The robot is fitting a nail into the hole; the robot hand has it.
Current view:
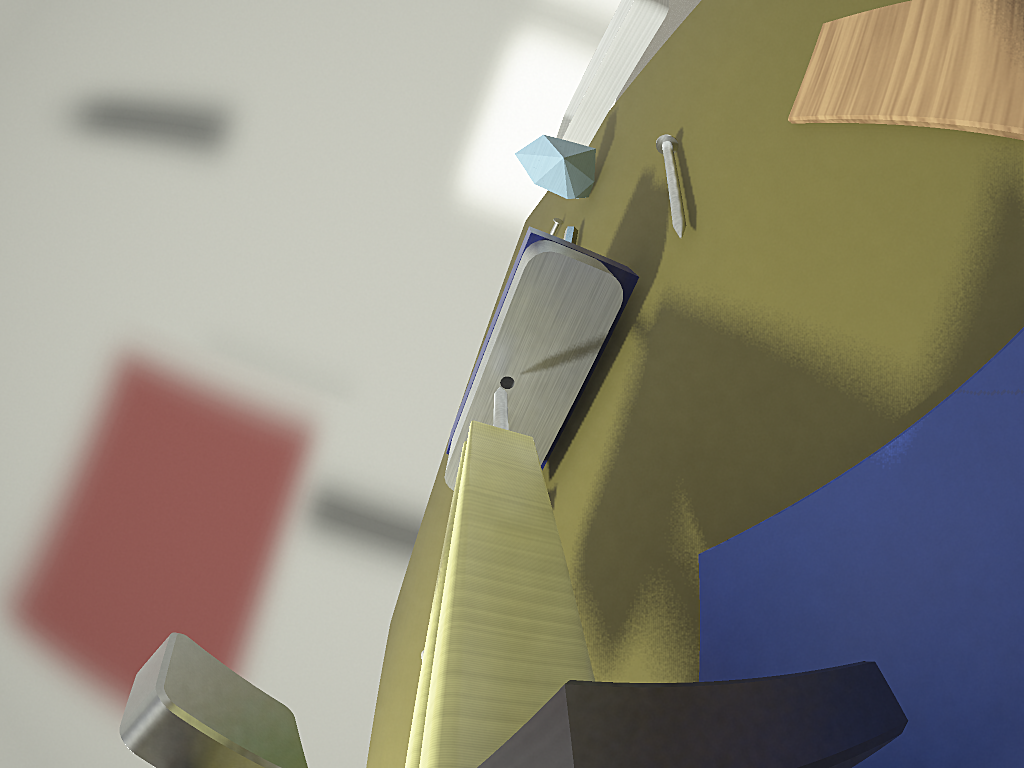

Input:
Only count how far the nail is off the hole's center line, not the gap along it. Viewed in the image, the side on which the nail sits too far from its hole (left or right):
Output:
Left
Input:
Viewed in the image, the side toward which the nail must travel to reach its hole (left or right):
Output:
Right
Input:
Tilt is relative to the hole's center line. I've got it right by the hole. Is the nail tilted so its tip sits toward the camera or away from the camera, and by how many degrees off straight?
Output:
Tip away from the camera, 3°
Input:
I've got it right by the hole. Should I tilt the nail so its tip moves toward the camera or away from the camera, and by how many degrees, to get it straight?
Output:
Tip toward the camera, 3°
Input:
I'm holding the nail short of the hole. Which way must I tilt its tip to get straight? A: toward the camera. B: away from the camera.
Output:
A
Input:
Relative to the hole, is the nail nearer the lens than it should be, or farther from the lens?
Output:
Nearer
